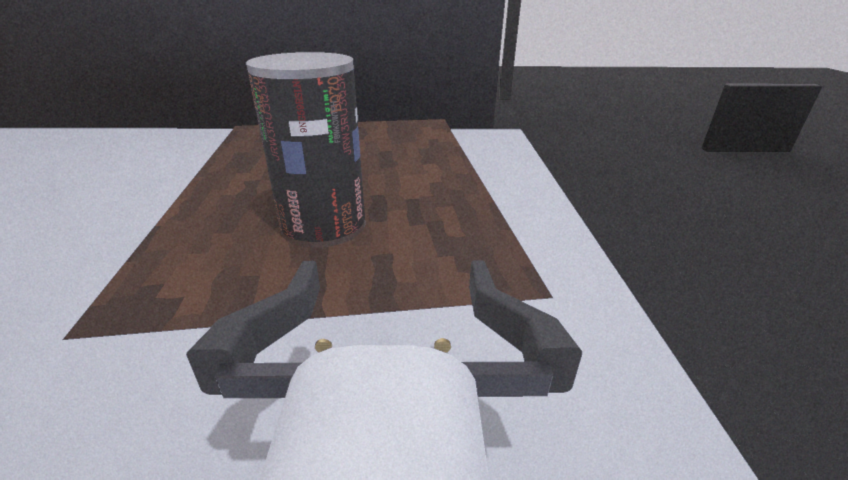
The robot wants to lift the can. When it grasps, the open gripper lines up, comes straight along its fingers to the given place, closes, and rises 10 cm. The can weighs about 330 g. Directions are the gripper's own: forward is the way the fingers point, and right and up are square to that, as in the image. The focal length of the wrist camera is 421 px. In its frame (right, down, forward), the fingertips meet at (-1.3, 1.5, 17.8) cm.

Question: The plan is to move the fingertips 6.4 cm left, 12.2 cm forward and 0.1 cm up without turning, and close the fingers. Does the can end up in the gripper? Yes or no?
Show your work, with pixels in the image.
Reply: Open fingertips: (257, 164) and (354, 164)
Their height above the table: 6.2 cm
Way in: clear.
The fingers overlap it by 0.7 cm from their tips.
They only catch its edge, so the first finger pushes it aside.
Answer: No
